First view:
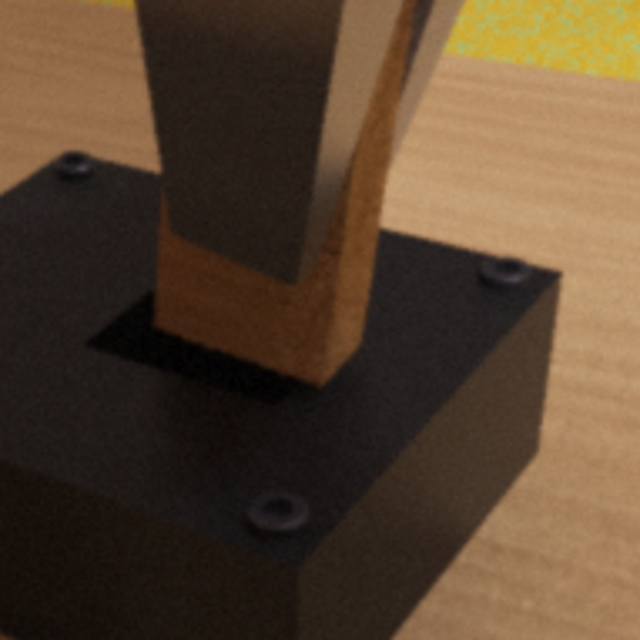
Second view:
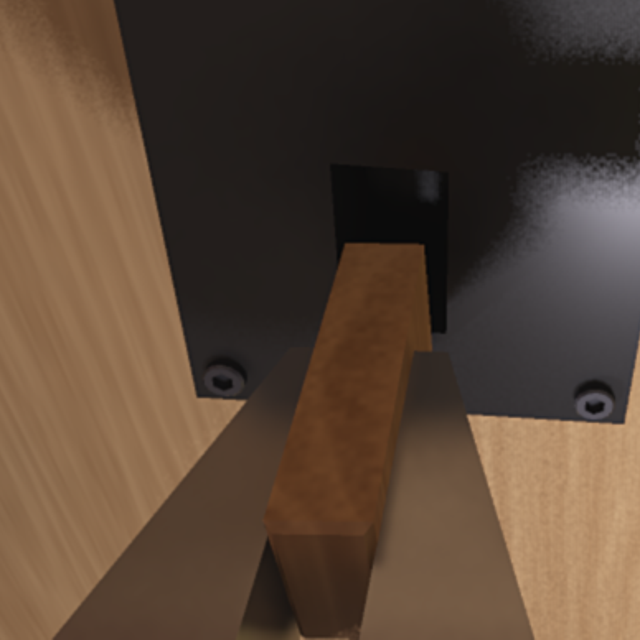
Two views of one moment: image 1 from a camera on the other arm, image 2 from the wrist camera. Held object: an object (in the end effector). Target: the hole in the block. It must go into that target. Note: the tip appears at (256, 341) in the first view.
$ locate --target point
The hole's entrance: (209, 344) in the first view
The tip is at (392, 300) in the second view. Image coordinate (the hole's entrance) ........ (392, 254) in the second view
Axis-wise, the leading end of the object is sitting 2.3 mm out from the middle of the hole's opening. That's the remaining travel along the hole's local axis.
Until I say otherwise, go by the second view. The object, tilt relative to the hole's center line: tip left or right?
Left
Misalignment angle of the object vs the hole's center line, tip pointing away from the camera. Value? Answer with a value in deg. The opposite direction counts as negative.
-5
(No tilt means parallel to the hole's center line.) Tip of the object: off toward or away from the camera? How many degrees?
Toward, 5°
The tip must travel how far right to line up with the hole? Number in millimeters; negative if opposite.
-1.9
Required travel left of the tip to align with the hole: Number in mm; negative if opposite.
1.9
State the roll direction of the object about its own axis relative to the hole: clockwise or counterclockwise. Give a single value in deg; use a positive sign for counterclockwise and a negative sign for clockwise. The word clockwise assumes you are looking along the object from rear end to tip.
3
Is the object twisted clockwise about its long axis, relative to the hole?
No
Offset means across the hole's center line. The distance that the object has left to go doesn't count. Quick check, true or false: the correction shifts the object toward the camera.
True
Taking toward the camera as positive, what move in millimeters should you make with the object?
6.2 mm
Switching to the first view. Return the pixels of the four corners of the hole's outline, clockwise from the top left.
(81, 345), (150, 289), (340, 343), (275, 407)
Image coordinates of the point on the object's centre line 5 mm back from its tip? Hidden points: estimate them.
(260, 305)
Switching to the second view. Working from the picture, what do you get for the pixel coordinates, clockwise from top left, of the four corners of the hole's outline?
(329, 163), (448, 172), (446, 333), (341, 326)
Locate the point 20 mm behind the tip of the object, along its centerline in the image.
(369, 410)
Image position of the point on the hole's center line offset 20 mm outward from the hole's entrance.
(364, 346)
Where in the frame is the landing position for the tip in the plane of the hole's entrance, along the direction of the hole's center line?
(395, 291)
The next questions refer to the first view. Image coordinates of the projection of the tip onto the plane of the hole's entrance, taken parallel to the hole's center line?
(256, 357)
